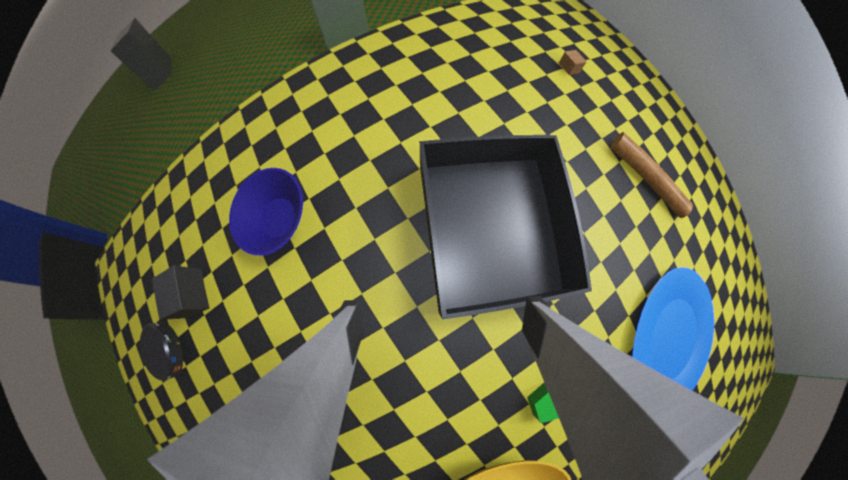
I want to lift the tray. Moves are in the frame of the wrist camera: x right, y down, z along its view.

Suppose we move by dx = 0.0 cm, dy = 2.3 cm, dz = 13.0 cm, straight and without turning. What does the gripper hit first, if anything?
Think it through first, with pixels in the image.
Path of the gripper's tip: [444, 318] to [433, 303]
Height above the table: 16.3 cm to 3.1 cm
After 10.0 cm, a finger hits the tray at [481, 313].
Answer: The tray
